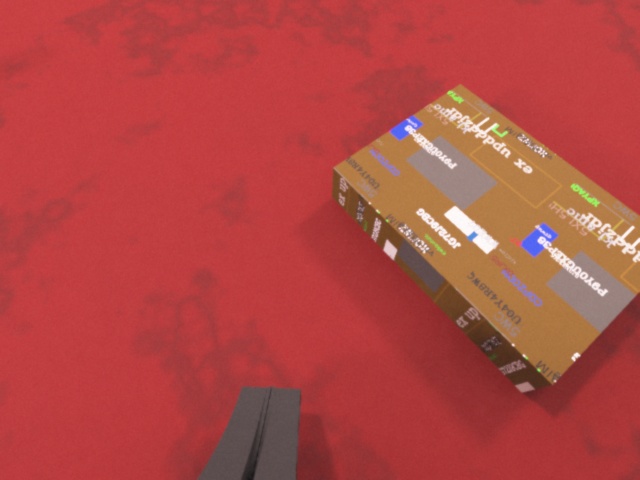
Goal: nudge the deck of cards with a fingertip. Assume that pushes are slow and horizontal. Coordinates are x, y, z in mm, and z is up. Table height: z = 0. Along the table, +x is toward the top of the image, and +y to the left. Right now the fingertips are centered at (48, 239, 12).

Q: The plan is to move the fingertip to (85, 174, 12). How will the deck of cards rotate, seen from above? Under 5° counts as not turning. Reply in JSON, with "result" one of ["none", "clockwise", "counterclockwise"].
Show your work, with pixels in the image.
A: The push goes from (272, 396) to (476, 275).
In the image, it goes mostly right.
The center of mass is at (487, 219). Projected to the push's height, it's at (489, 215).
The push's line passes below the center of mass.
Pushing right, below the center of mass, turns it counterclockwise.
Answer: {"result": "counterclockwise"}
